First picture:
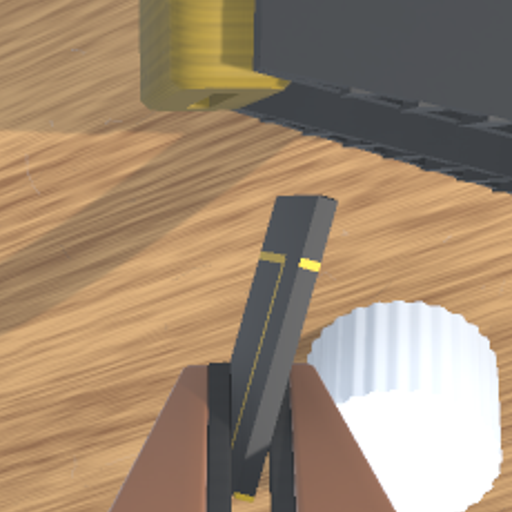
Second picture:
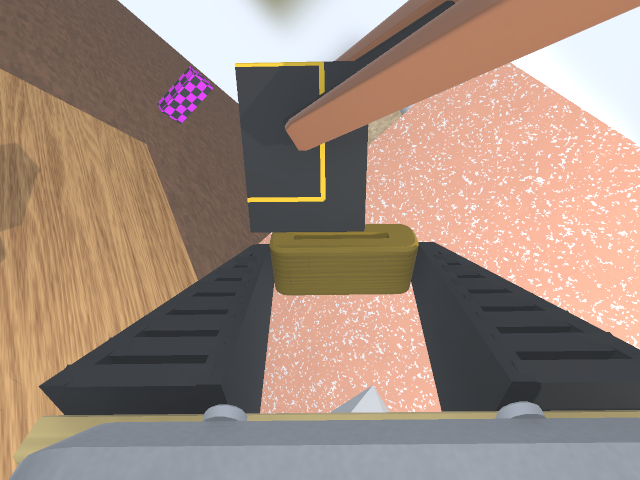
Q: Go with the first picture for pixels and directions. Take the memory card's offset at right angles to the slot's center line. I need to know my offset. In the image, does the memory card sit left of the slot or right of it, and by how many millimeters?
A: Right of it, 9.7 mm

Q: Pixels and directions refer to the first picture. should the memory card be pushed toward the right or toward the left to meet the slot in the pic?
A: toward the left

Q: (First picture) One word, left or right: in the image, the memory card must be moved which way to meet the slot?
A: left

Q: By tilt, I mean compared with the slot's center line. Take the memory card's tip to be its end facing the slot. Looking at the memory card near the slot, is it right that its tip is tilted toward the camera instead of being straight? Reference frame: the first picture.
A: No

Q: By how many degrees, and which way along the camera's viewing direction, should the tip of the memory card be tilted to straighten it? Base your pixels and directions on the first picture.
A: 2.6° toward the camera

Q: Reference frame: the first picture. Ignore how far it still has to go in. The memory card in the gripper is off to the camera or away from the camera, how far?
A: Away from the camera, 9.6 mm.

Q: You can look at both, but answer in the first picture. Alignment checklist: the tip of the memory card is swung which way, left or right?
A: right

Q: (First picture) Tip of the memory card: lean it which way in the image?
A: Left

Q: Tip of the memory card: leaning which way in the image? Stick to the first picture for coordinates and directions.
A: Right
